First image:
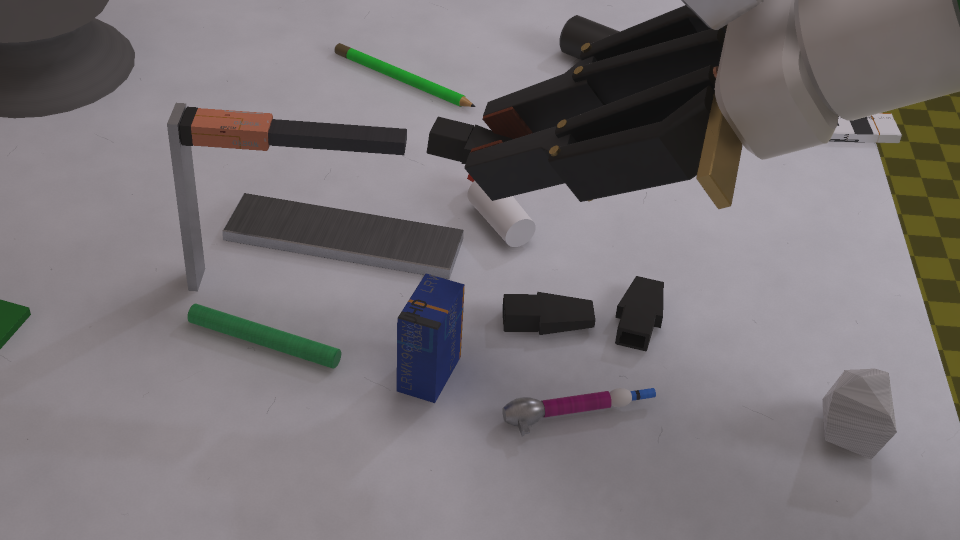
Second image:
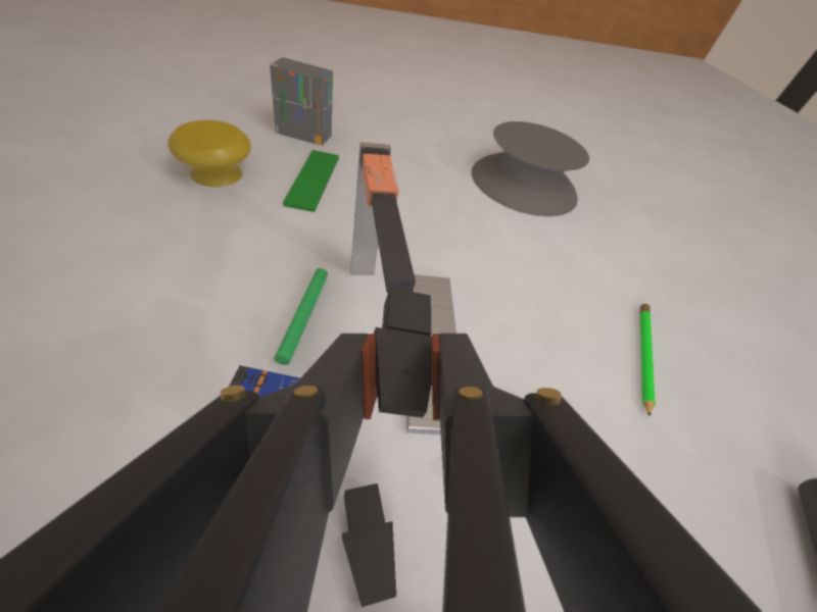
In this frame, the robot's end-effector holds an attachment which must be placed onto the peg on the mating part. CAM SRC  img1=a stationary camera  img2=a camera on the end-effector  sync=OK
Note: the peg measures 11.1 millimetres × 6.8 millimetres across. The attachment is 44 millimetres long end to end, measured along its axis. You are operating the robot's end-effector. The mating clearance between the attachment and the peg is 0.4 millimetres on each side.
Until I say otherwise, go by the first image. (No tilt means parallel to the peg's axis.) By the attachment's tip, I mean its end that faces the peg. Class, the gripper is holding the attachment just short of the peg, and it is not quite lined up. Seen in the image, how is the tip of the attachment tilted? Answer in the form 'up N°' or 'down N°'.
up 9.6°

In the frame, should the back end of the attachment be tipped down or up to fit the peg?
up

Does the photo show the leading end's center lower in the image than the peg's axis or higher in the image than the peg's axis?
Higher

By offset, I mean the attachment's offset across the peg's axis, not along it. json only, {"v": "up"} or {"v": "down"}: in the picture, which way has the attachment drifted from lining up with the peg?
{"v": "up"}

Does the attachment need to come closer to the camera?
No.

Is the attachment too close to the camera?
Yes.

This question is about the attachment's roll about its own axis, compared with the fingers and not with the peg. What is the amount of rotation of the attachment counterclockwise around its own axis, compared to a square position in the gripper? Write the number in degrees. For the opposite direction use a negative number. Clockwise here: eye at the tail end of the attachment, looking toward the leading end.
-16.6

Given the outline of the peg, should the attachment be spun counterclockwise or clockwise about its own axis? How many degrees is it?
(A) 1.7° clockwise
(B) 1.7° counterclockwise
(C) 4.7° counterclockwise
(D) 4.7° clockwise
C

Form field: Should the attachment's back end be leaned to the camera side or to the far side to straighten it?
The back end should be leaned 5.6° to the far side.

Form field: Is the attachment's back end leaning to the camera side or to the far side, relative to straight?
The back end leans 5.6° to the camera side.
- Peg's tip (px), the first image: (405, 142)
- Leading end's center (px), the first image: (432, 134)
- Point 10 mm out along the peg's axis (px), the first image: (427, 143)
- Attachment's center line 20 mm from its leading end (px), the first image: (475, 145)
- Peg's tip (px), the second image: (400, 286)
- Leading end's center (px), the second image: (407, 300)
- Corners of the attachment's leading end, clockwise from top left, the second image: (389, 286), (431, 294), (423, 312), (383, 305)
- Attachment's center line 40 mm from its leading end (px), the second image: (403, 401)
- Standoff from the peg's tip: 11.8 mm
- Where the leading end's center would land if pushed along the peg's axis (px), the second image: (402, 277)
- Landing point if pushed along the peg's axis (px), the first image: (405, 132)

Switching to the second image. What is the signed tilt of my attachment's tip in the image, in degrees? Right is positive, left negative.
11.0°

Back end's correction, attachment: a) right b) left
a
